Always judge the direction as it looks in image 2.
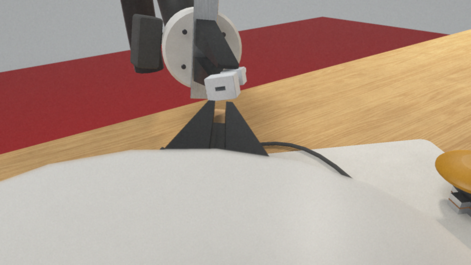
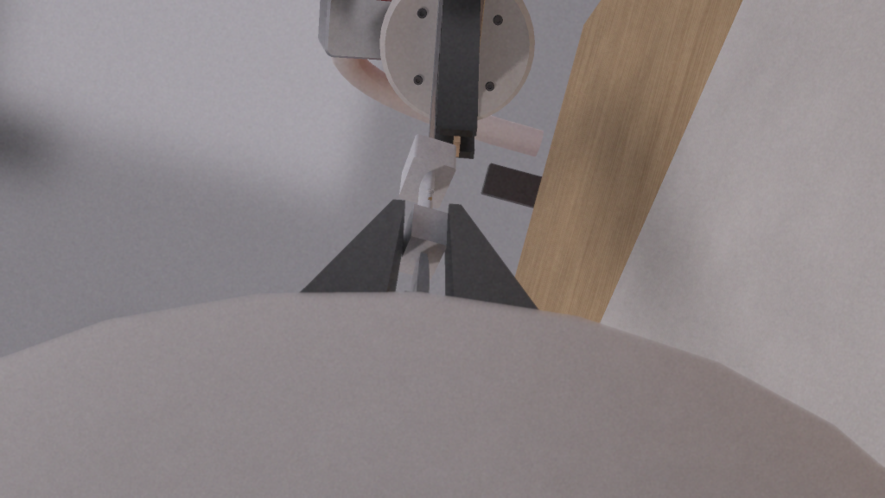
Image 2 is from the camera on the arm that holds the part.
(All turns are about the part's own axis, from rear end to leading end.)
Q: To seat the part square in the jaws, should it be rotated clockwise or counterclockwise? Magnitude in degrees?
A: Counterclockwise, 14.7 degrees
